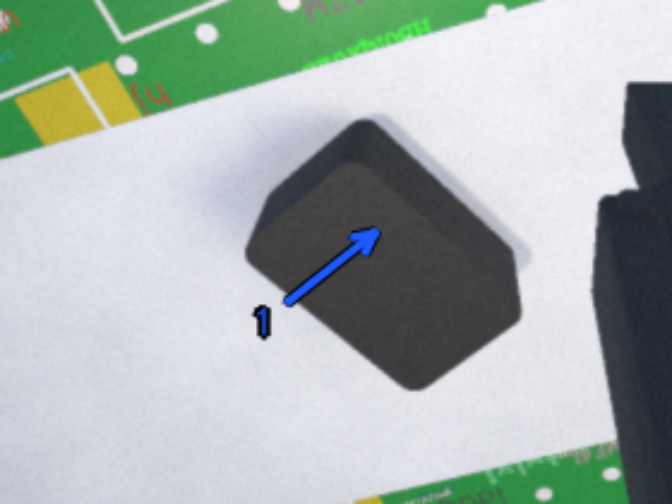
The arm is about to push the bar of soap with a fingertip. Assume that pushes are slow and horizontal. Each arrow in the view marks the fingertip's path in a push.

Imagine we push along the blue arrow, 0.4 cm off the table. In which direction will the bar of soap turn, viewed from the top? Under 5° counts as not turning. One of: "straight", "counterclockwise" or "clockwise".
clockwise
